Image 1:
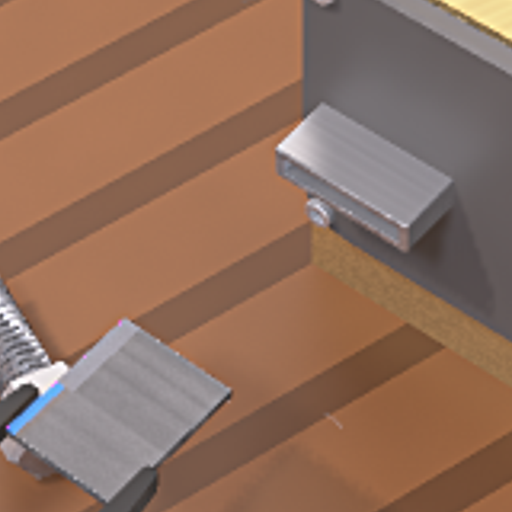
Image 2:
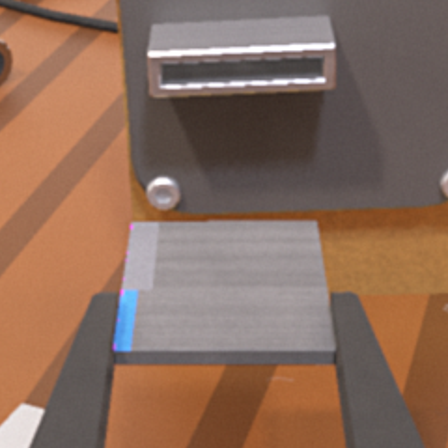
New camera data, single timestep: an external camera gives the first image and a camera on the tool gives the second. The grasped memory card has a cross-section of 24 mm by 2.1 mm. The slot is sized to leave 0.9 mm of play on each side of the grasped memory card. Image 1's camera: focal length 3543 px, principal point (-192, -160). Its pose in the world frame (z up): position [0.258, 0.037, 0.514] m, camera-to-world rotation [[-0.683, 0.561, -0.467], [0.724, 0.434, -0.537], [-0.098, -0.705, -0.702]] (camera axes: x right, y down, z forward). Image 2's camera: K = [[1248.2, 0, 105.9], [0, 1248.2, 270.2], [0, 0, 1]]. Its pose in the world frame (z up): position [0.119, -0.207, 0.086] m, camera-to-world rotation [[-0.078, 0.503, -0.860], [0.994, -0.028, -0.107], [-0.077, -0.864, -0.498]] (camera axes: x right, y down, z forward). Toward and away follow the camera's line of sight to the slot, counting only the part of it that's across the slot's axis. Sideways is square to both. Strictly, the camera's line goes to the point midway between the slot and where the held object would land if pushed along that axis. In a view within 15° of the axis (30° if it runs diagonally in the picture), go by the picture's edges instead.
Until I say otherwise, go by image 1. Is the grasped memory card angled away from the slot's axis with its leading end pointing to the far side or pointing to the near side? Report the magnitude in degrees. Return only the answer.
2 degrees to the far side

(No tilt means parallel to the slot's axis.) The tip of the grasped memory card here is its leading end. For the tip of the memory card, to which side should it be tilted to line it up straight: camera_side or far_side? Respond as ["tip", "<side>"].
["tip", "camera_side"]

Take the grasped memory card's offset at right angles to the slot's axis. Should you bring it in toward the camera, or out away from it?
In toward the camera

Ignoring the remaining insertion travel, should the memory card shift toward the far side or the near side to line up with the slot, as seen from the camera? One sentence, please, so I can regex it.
It should shift toward the near side.

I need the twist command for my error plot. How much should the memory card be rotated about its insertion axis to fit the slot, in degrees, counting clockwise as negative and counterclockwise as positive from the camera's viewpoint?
2°

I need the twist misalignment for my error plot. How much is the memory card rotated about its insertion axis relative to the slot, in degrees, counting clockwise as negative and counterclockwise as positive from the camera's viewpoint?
-2°

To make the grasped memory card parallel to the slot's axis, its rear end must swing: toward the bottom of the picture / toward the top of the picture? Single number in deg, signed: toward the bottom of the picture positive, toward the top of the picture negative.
1
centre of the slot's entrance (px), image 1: (339, 200)
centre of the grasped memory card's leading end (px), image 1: (178, 356)
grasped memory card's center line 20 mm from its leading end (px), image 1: (104, 426)
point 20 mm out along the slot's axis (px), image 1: (270, 269)
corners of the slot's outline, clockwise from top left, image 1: (282, 158), (398, 229), (397, 242), (282, 172)
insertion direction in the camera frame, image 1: [0.68, -0.56, 0.47]
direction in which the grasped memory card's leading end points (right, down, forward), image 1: [0.69, -0.53, 0.50]
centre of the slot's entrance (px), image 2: (241, 72)
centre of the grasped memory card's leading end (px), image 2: (223, 228)
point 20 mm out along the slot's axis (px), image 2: (243, 123)
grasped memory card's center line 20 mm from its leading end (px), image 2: (223, 303)
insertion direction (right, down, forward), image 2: [0.08, -0.50, 0.86]
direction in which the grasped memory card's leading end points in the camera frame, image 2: [0.08, -0.47, 0.88]
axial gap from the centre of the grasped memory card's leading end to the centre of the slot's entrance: 42 mm
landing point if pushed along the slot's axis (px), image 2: (222, 103)
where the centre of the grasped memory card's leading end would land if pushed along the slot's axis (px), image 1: (325, 210)

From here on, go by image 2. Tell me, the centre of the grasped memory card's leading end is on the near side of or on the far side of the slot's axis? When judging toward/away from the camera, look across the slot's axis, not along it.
far side
